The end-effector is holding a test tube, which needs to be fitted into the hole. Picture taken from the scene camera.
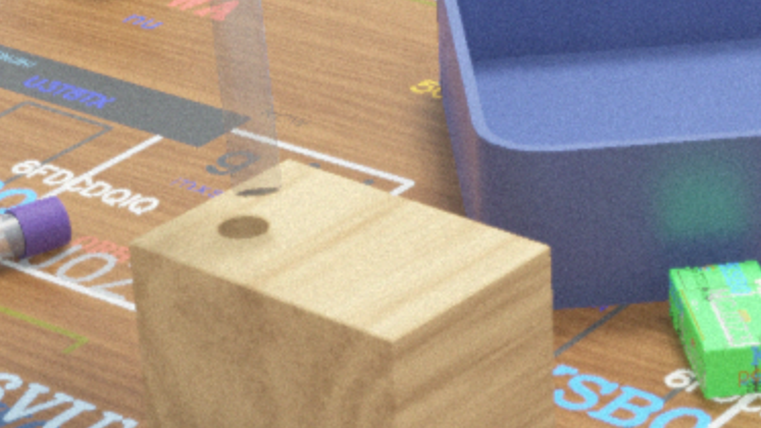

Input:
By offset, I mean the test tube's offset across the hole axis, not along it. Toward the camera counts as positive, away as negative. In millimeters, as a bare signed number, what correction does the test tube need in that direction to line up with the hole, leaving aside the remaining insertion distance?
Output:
-2.3
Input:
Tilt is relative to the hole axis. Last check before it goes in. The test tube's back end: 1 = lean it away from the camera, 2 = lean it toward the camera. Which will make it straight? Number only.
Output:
2
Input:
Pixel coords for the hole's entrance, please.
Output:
[243, 226]
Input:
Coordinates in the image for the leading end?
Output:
[257, 192]
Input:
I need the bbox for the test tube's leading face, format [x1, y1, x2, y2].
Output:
[235, 187, 280, 197]
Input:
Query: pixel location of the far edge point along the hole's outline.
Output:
[242, 214]
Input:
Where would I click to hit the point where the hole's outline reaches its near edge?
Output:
[244, 237]
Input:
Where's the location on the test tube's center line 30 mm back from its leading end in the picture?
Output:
[238, 31]
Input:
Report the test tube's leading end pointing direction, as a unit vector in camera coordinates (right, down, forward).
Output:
[0.11, 0.97, 0.20]
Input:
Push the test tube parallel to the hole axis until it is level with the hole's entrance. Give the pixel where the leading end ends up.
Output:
[260, 230]
